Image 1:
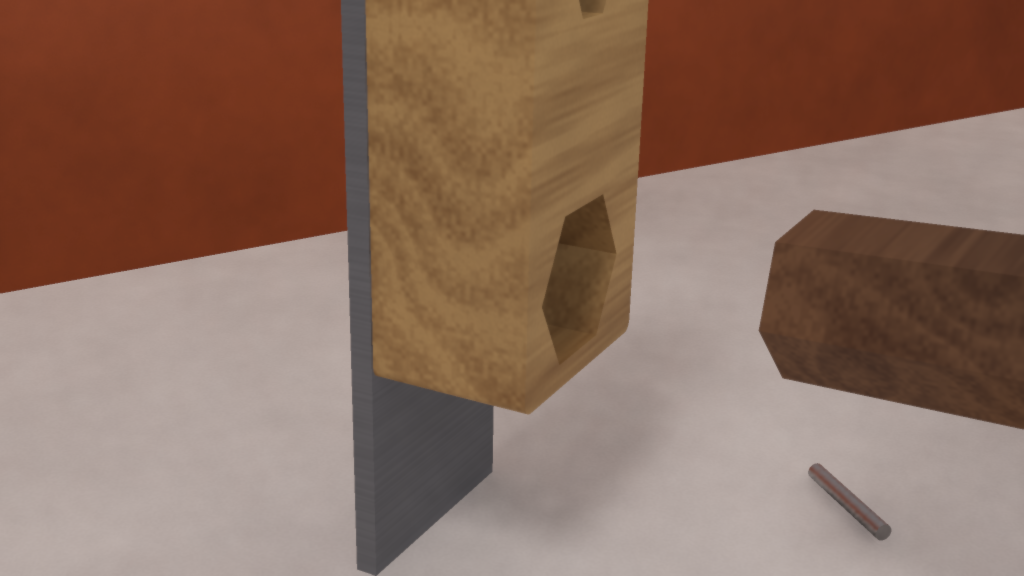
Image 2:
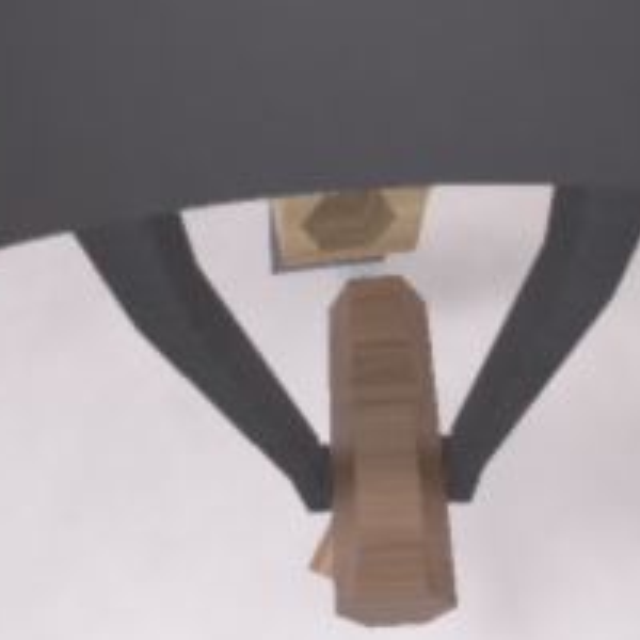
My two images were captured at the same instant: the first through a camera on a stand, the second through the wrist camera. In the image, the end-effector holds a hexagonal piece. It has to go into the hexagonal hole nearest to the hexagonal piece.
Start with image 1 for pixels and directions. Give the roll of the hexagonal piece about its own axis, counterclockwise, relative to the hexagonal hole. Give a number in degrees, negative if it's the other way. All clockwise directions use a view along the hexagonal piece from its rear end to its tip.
8

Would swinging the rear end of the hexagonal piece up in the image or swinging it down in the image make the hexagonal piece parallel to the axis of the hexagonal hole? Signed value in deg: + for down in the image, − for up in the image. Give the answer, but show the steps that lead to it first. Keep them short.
Tip at (798, 293)
30 mm back along its center line: (960, 320)
If it were straight, that would be at (966, 325)
The difference has a component of 3.1 px up in the image
At about 5.77 px/mm, that's 3.1 / 5.77 = 0.5 mm
Its rear end leans asin(0.5 / 30) = 1° that way, so its tip points down in the image
=> 1

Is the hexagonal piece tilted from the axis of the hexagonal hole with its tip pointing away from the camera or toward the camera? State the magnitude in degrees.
Away, 11°

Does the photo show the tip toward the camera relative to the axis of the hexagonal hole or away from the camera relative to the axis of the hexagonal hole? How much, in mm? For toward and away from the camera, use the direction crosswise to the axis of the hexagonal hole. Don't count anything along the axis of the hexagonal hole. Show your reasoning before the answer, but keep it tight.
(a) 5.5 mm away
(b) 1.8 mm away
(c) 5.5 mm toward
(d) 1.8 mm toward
Image 1: tip at (798, 293), hexagonal hole at (581, 279)
Image 2: tip at (377, 305), hexagonal hole at (349, 221)
Let g be the gap along the axis, d the offset away from image 1's camera, and s the offset downward in image 1
s ≈ -5.1 mm
In image 1 it looks 40.0 mm out along the axis: 0.93 g + 0.38 d = 40.0
In image 2 it looks 1.5 mm across the axis (right is positive): 0.81 d - 0.58 s = 1.5
Solving: g = 43.7 mm, d = -1.8 mm
=> d
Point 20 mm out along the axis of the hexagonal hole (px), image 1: (674, 297)
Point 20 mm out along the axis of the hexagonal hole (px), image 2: (360, 261)
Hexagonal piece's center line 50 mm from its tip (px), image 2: (385, 434)
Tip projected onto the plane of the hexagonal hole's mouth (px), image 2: (351, 211)
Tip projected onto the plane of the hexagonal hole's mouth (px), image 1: (583, 253)

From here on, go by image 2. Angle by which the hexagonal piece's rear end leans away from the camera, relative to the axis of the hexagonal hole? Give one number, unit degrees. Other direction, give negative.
-7
